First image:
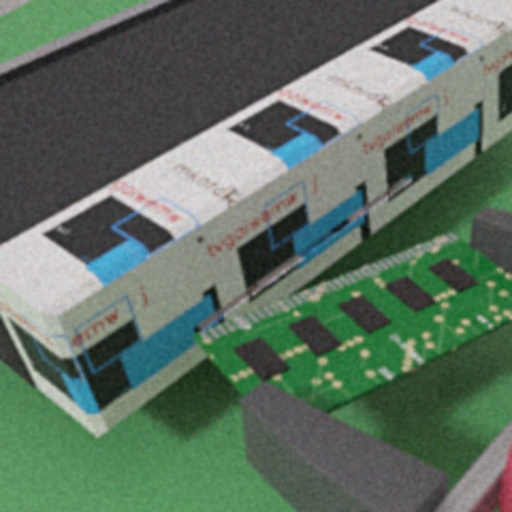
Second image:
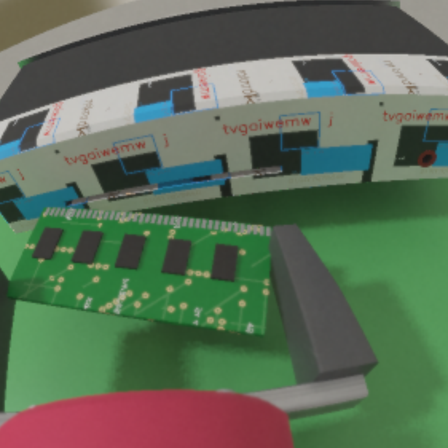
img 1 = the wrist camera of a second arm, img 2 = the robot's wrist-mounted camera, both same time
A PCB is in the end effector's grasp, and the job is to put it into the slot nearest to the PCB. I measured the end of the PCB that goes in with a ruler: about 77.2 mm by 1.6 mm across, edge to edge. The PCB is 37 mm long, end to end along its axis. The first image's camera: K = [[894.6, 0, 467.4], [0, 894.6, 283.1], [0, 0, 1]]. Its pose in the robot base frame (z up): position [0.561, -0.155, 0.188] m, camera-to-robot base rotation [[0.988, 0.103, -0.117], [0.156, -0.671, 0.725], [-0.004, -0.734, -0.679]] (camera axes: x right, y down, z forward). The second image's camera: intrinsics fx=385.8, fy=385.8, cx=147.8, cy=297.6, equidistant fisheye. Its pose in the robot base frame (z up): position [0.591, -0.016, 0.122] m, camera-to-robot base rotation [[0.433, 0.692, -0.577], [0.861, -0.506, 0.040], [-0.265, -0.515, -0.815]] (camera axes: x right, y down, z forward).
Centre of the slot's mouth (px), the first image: (313, 247)
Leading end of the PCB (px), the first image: (334, 280)
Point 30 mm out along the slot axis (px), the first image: (399, 295)
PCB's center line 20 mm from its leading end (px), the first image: (383, 323)
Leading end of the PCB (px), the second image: (151, 215)
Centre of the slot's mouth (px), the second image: (168, 184)
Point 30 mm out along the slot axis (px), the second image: (167, 252)
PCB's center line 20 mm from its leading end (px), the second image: (136, 265)
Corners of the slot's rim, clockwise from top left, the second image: (65, 201), (278, 166), (278, 172), (68, 205)
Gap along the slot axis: 13.2 mm
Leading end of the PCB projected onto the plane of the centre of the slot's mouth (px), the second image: (152, 188)
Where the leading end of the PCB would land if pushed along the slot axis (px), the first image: (298, 259)
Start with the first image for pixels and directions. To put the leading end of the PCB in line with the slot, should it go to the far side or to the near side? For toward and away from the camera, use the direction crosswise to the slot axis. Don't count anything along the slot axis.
Far side
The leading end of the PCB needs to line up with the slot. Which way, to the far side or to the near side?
Far side
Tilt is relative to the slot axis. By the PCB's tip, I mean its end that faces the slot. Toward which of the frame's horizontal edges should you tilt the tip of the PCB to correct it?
Toward the bottom edge
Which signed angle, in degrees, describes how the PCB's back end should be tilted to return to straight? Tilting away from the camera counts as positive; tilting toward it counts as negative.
+6°
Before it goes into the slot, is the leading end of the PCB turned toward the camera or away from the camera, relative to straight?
away
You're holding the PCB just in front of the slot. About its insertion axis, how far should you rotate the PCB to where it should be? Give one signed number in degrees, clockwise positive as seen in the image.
-9°
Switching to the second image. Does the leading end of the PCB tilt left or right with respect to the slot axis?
Right
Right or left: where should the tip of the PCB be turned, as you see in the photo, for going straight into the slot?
left
